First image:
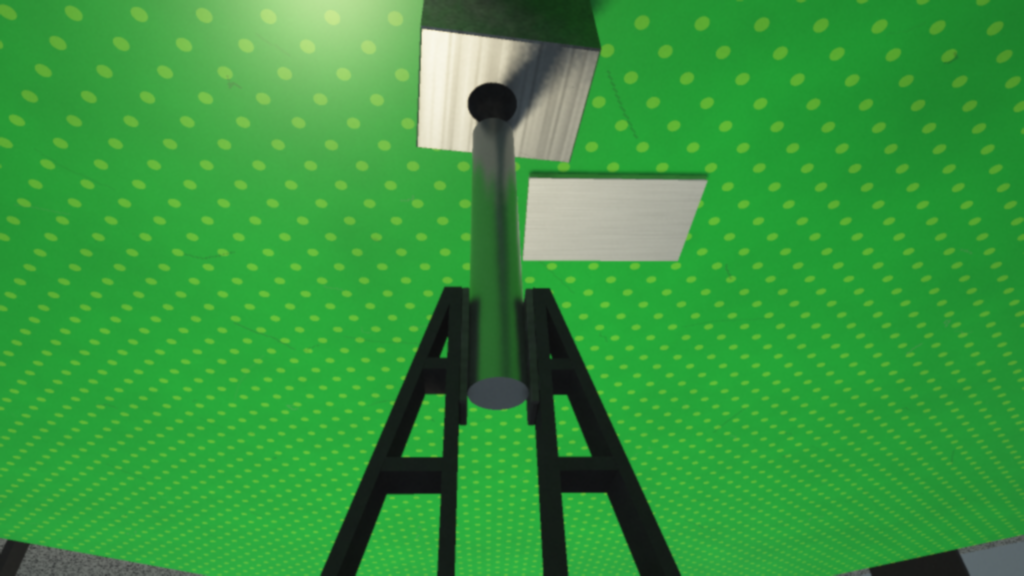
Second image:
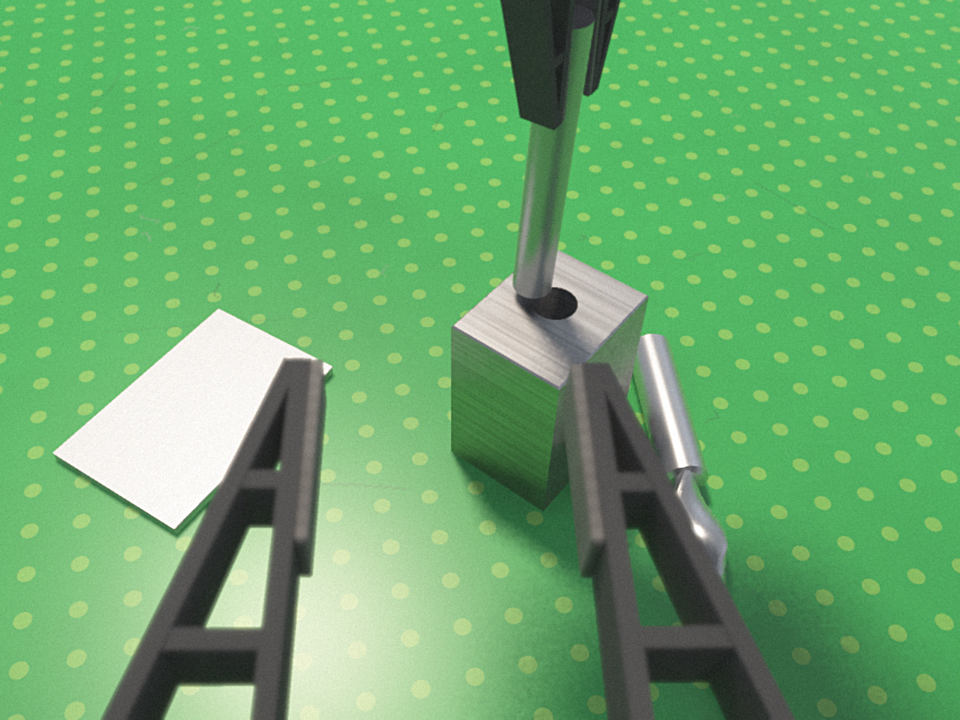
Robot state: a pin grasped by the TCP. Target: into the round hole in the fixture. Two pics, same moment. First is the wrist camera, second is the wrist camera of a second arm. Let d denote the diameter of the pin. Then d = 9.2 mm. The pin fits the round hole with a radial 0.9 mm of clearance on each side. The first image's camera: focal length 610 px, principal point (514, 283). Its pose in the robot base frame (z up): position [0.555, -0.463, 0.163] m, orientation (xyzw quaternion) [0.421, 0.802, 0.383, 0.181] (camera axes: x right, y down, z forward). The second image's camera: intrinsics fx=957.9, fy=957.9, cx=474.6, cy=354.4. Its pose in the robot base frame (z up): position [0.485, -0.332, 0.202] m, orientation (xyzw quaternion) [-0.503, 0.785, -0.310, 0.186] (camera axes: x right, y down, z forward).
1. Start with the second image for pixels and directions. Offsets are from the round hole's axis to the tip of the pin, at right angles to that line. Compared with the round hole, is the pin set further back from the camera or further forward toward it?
Further back
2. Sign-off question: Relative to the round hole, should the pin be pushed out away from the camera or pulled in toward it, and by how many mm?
In toward the camera, 2.3 mm
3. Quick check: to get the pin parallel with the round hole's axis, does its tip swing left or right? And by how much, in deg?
2° right
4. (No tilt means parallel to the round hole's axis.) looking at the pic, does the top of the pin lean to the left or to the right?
right
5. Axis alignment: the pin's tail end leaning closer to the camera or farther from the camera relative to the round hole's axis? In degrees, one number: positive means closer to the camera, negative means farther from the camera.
1
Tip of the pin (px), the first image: (493, 135)
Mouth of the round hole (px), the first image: (492, 104)
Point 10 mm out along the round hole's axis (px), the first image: (492, 132)
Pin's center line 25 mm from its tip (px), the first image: (494, 209)
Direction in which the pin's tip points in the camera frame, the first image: [-0.04, -0.74, 0.67]
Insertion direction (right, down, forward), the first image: [-0.03, -0.77, 0.64]
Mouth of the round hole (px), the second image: (554, 303)
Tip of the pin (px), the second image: (532, 284)
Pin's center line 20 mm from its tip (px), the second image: (541, 217)
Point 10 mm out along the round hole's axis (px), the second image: (558, 271)
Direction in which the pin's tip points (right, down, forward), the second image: [-0.05, 0.66, 0.75]
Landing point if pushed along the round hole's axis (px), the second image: (531, 293)
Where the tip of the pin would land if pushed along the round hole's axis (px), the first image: (492, 127)
